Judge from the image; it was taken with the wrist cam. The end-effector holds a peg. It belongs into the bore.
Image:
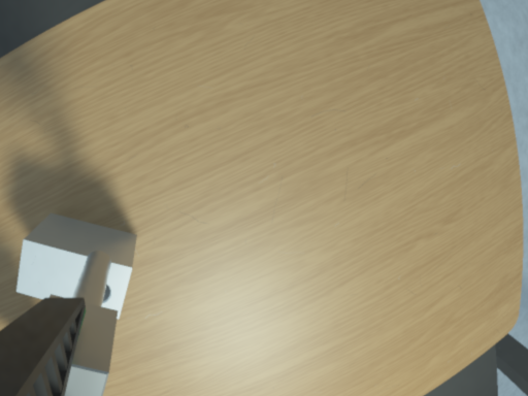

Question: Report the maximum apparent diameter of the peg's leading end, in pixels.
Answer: 25 px
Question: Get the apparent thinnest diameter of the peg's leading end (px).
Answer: 22 px
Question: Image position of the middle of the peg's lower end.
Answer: (98, 262)
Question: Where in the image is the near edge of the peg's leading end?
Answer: (102, 251)
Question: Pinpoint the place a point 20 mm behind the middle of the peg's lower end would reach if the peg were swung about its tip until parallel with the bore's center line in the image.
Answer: (91, 280)
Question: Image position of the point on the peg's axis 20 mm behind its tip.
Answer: (92, 282)
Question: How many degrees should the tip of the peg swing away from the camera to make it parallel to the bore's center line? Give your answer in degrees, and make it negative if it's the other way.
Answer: 2
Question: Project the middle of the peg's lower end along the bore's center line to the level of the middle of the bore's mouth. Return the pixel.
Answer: (100, 257)
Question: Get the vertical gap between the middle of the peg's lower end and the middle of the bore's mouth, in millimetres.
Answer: 6.3 mm
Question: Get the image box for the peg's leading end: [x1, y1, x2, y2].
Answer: [86, 250, 111, 273]
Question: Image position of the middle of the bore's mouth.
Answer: (97, 292)
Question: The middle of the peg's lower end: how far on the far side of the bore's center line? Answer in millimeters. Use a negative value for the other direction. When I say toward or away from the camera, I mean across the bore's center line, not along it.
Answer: -18.3
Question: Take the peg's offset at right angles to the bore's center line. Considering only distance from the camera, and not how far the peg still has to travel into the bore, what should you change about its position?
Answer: Move it farther from the camera
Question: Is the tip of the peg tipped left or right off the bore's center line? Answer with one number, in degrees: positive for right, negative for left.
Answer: -2
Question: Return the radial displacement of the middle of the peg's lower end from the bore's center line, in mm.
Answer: 18.8 mm
